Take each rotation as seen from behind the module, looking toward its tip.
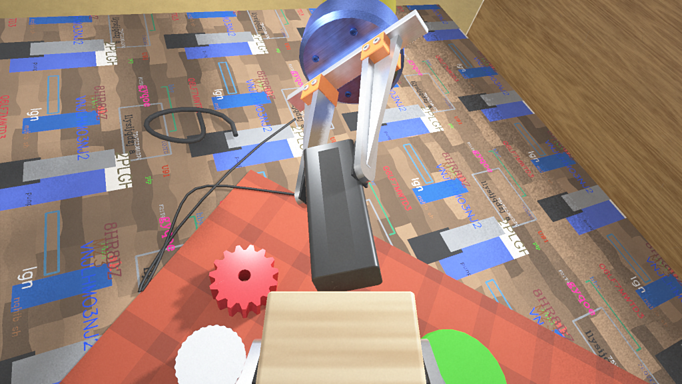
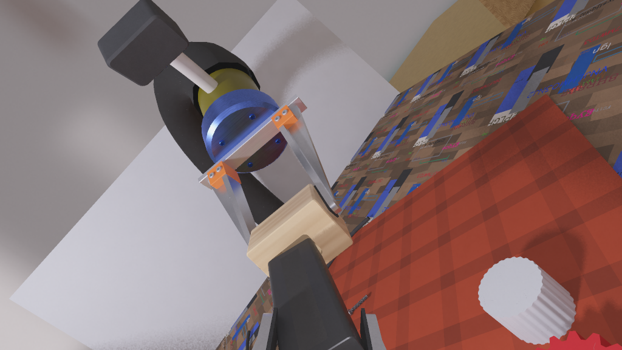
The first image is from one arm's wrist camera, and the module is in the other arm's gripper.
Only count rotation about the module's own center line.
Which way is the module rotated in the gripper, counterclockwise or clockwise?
counterclockwise
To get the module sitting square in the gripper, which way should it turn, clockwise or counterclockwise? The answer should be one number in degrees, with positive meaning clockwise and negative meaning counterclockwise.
28.8
